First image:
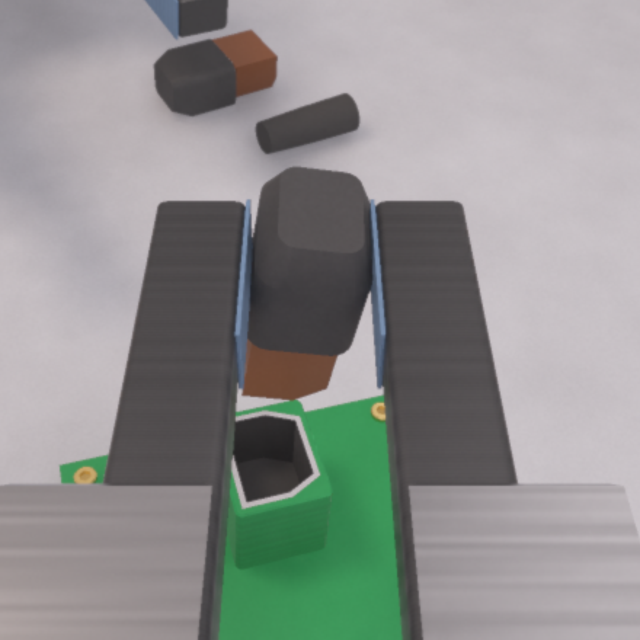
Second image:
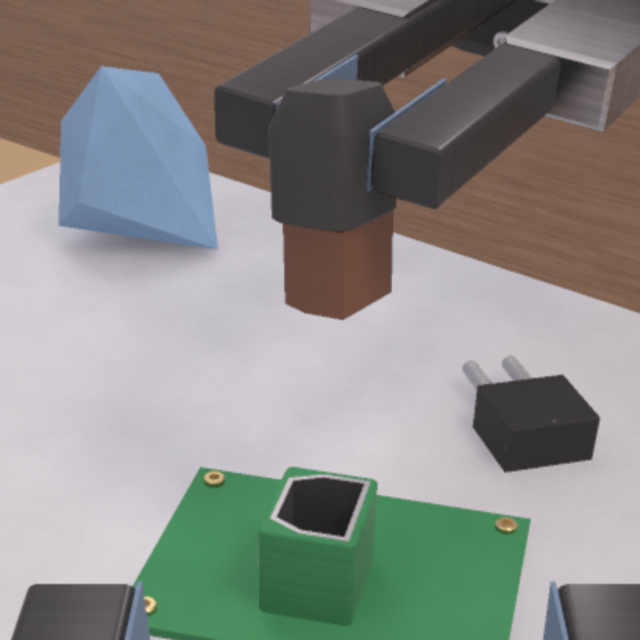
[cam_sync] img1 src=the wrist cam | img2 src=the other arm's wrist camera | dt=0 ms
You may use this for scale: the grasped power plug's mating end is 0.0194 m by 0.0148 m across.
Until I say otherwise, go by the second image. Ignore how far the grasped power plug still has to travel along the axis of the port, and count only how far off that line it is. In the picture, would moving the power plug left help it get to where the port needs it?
Yes
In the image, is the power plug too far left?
No
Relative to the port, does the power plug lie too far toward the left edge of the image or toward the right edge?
It lies too far toward the right edge.
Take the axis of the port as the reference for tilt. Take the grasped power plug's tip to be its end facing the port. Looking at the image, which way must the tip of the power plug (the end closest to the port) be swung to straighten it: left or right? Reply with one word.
left
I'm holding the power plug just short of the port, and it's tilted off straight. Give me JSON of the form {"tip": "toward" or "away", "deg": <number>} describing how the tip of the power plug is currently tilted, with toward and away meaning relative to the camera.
{"tip": "toward", "deg": 8.6}
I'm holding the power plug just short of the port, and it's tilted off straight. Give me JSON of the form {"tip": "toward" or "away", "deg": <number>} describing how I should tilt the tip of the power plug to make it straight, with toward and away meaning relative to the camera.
{"tip": "away", "deg": 8.6}
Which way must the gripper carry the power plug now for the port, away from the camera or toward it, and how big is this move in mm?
Toward the camera, 7.9 mm.
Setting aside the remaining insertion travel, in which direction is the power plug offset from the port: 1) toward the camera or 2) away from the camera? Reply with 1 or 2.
2
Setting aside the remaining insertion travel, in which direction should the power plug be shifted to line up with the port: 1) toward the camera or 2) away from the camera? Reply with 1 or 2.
1
